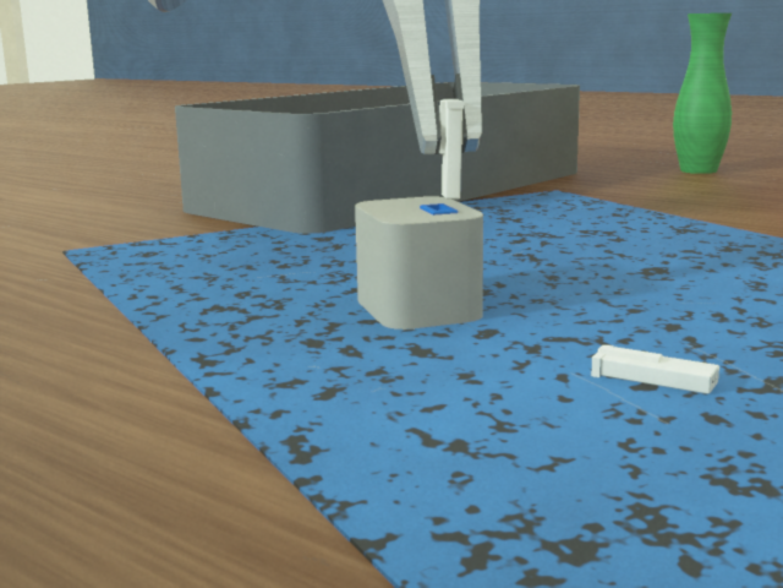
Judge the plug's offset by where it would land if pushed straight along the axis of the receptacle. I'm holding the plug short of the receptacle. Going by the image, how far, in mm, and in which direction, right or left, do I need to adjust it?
3.7 mm, left
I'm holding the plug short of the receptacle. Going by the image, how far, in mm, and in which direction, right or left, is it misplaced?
3.7 mm, right
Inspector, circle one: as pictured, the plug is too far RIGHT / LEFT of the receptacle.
Right
